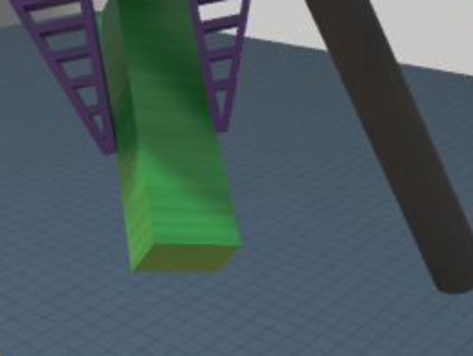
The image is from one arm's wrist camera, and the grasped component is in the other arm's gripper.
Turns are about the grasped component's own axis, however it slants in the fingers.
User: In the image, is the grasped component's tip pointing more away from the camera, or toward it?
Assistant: Toward
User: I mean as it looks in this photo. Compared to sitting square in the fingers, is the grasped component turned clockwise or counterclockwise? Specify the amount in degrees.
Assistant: 30° clockwise
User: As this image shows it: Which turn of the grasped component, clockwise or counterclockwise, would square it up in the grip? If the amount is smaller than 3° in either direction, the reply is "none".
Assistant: Counterclockwise
